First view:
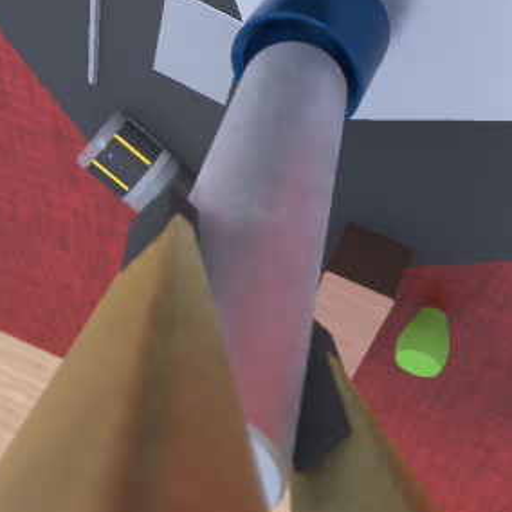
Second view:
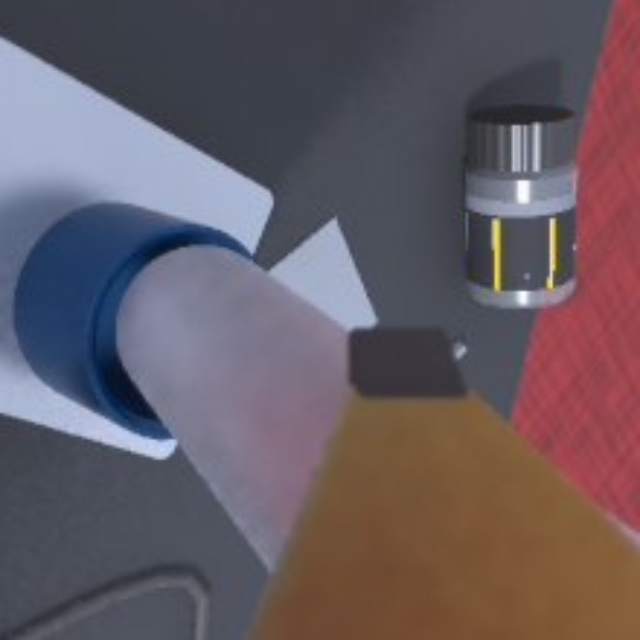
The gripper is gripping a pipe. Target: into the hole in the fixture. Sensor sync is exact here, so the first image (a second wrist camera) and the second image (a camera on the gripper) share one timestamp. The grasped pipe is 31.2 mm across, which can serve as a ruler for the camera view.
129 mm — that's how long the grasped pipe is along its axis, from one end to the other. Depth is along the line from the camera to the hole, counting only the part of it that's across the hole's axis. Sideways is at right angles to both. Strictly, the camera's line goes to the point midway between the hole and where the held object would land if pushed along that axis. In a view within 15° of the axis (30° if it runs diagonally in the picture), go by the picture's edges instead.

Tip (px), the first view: (293,93)
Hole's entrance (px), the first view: (294,76)
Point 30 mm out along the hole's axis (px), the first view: (253,141)
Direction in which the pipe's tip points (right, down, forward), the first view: [0.18, -0.59, 0.79]
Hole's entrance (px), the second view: (185,335)
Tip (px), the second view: (200,328)
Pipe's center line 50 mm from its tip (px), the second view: (291,418)
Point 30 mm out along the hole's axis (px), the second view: (283,375)
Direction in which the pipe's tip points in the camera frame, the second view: [-0.42, -0.34, 0.84]
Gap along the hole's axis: 5.2 mm
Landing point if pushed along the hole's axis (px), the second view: (184,322)
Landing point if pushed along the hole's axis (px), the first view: (299,82)
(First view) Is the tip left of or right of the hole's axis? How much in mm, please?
Right, 2.3 mm
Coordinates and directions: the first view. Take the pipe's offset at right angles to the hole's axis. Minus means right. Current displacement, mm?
-2.3 mm
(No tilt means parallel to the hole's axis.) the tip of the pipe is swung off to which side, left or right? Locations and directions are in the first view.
left
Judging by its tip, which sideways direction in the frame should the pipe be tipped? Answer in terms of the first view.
Right
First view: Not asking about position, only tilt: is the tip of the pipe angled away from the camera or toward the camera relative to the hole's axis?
Away
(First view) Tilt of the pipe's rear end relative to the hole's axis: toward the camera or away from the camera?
Toward
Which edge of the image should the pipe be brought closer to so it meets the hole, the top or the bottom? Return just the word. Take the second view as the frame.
bottom
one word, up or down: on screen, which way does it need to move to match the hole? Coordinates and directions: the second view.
down
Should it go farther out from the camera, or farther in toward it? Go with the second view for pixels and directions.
Farther out from the camera, 1.1 mm.
